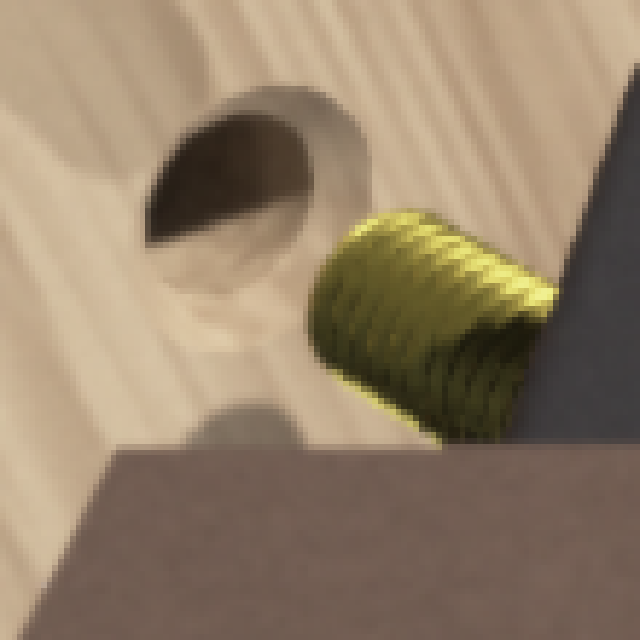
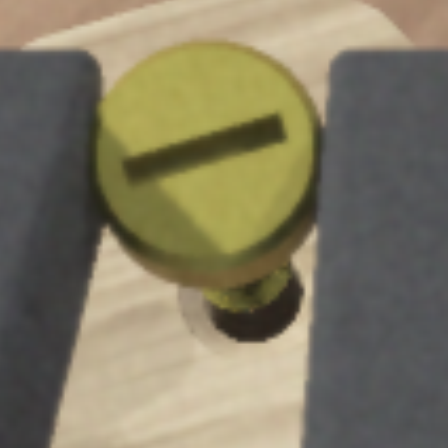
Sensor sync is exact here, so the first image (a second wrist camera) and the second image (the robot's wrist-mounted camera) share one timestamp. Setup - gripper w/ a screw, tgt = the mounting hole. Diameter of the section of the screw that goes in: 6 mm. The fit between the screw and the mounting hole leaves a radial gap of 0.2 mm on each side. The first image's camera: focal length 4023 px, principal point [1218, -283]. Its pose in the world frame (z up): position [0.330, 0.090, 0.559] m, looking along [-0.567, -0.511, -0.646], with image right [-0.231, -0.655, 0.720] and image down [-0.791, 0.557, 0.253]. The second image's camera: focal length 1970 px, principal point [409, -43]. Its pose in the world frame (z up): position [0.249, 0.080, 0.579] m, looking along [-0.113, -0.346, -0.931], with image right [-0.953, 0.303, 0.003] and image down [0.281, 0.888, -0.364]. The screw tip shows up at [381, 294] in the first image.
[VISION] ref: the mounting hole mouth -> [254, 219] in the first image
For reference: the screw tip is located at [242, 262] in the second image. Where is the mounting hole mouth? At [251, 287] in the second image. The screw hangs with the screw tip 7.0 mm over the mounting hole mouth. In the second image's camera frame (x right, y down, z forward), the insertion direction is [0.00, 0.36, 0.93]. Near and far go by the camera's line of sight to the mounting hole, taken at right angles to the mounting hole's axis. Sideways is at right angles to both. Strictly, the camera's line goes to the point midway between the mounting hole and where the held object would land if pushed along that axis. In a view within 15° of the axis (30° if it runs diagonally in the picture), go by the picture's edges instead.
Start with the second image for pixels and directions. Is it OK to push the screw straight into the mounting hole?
Yes. It's lined up and straight, so push it straight in.
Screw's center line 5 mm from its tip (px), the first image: [476, 351]
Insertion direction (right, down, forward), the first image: [-0.72, -0.25, 0.65]
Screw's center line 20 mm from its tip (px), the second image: [213, 176]
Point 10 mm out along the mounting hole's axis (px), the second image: [238, 251]
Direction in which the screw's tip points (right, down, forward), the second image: [-0.01, 0.36, 0.93]
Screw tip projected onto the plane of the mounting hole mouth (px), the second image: [251, 287]
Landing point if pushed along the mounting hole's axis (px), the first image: [254, 219]
